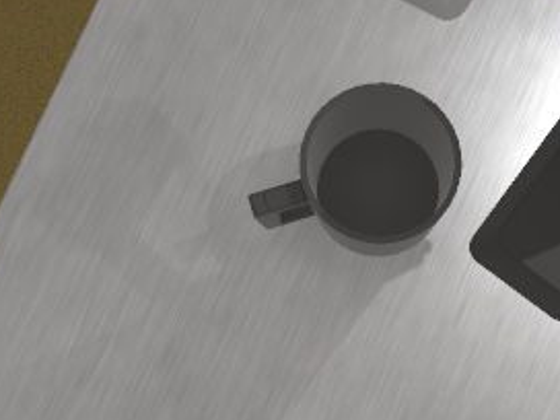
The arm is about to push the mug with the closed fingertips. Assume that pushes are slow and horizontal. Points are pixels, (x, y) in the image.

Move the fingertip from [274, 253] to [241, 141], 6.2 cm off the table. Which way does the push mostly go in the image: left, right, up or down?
up

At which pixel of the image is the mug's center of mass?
[368, 183]

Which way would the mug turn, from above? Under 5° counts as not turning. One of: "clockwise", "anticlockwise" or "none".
clockwise
